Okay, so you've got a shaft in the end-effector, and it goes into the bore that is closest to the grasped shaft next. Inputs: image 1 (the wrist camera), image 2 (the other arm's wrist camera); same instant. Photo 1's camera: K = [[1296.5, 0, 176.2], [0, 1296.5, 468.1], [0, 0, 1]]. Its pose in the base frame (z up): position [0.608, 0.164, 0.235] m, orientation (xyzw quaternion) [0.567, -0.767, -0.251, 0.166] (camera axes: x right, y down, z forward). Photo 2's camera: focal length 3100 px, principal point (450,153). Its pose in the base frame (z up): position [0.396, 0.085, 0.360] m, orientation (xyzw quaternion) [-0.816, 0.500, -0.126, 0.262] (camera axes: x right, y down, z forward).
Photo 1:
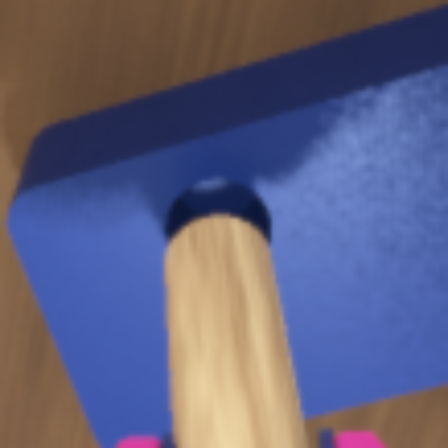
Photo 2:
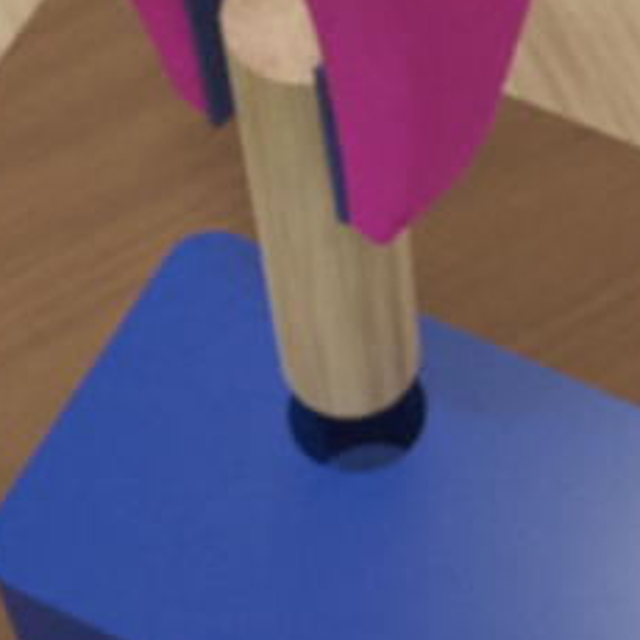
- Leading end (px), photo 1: (218,265)
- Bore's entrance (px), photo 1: (218,230)
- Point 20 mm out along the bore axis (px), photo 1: (218,293)
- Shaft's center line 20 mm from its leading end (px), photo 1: (226,338)
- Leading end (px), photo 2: (349,353)
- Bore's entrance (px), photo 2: (357,410)
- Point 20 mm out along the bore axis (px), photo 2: (341,319)
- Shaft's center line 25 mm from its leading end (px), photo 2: (335,242)
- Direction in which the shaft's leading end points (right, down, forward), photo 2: [0.03, 0.50, 0.86]
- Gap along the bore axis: 12.2 mm
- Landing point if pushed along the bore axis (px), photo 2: (359,408)
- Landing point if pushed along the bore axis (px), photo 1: (218,228)

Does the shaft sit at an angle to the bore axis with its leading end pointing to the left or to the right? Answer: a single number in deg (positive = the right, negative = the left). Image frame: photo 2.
-1

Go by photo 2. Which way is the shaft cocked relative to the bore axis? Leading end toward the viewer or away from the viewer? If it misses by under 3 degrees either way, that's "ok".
Away

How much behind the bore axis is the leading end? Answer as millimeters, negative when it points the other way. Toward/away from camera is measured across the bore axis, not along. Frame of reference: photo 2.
0.2
